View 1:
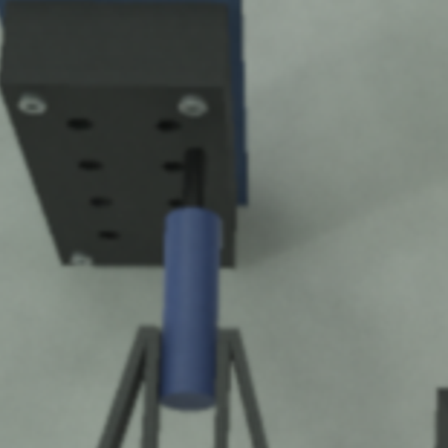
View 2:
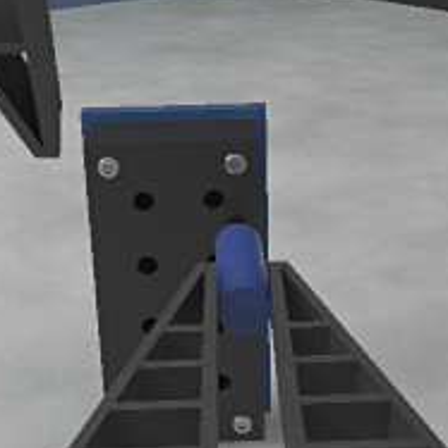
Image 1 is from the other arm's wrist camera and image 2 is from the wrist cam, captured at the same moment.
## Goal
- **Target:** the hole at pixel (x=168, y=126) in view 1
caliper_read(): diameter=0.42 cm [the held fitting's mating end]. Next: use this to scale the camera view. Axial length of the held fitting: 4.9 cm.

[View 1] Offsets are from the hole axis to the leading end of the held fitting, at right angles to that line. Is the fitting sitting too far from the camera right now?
Yes

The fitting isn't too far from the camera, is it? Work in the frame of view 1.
Yes, it is.

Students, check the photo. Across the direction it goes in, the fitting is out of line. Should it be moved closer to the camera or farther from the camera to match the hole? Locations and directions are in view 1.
Closer

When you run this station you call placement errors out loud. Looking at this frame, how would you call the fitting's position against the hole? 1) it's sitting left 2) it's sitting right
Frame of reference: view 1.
2

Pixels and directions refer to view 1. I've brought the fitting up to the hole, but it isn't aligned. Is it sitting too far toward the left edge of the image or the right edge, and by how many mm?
The right edge, 5.1 mm

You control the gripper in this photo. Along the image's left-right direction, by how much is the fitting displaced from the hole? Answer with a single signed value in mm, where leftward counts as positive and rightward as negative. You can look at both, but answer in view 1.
-5.1 mm

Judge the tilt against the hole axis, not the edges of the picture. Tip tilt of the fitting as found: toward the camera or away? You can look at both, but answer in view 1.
As found, the tip is tilted 2° away from the camera.

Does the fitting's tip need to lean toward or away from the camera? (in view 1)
It needs to lean toward the camera.

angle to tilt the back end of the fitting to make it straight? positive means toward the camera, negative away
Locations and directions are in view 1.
-2°
